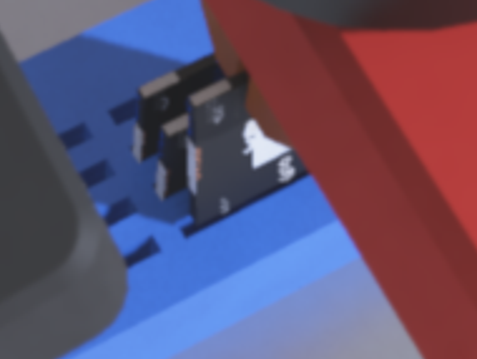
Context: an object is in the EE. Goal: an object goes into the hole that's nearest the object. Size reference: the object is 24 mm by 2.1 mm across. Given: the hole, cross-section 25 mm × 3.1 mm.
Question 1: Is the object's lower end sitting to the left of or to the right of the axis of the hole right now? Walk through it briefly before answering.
Lower end at (261, 186), hole at (251, 195)
Gap along the axis ≈ 1.8 mm
Pushed straight in, it lands at (260, 191)
Its miss has a component of 8.5 px to the right
Scale that way ≈ 6.58 px/mm
Offset = 8.5 / 6.58 = 1.3 mm
Answer: Right
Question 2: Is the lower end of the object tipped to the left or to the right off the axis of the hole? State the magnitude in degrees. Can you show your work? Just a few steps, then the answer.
Lower end at (261, 186)
10 mm back along its center line: (261, 150)
If it were straight, that would be at (265, 155)
The difference has a component of 4.7 px to the left
At about 6.75 px/mm, that's 4.7 / 6.75 = 0.7 mm
Its top leans asin(0.7 / 10) = 4° that way, so its lower end points to the right
Answer: 4° right
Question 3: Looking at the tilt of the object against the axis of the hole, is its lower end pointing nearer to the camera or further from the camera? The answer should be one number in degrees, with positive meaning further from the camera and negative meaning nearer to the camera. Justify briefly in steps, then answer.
If it were straight, the object would be seen about 27° from end-on
It's seen about 31° from end-on
Its top leans 31 - 27 = 4° further from the camera, so its lower end points nearer to the camera
Answer: -4
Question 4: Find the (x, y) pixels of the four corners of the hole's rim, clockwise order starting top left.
(175, 222), (314, 151), (325, 167), (185, 239)
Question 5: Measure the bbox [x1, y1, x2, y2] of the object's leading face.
[189, 147, 331, 226]
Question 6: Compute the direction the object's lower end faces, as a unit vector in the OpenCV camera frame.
[0.05, 0.70, 0.71]
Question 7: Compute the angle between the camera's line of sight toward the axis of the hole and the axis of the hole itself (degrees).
27
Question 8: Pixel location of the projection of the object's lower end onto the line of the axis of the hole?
(251, 189)
